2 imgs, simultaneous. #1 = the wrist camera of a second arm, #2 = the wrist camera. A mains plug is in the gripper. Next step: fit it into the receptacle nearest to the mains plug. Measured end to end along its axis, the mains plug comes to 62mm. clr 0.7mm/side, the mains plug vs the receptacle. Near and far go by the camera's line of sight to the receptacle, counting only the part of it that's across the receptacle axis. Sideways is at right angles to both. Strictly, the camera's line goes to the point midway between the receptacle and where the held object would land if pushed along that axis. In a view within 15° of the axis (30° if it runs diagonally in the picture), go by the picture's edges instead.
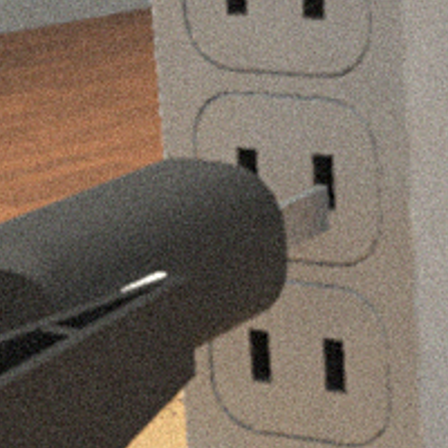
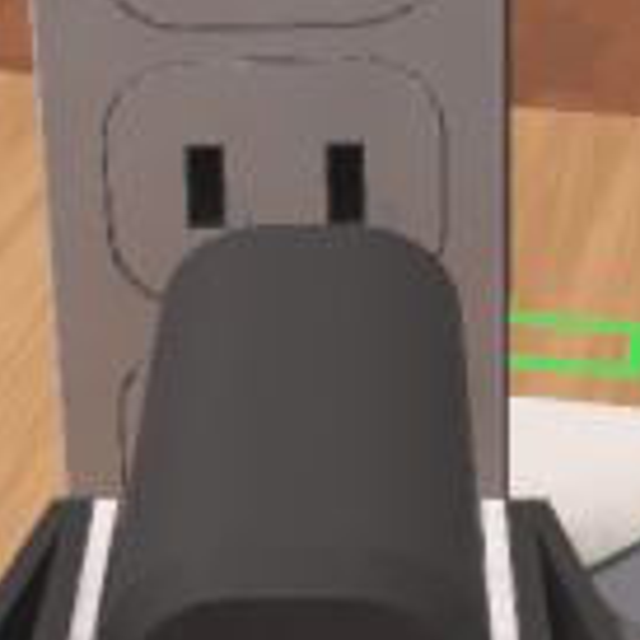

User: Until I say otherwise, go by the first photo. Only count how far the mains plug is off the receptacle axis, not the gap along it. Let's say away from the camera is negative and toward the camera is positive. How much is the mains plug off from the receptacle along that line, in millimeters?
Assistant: +3 mm
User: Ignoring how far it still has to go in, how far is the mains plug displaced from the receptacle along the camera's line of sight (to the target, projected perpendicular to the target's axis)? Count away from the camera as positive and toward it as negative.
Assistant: -3 mm
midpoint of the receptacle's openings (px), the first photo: (285, 179)
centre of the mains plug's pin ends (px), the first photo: (286, 202)
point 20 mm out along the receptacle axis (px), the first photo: (207, 214)
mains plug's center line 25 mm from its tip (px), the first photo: (182, 250)
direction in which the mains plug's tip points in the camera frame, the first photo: [0.42, -0.24, 0.88]
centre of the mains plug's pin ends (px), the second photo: (316, 231)
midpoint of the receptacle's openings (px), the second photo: (275, 185)
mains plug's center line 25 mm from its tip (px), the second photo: (309, 386)
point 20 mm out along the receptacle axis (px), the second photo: (269, 296)
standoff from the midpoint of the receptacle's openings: 6 mm
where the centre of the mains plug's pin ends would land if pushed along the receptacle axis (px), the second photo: (317, 199)
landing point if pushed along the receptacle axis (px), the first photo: (308, 191)
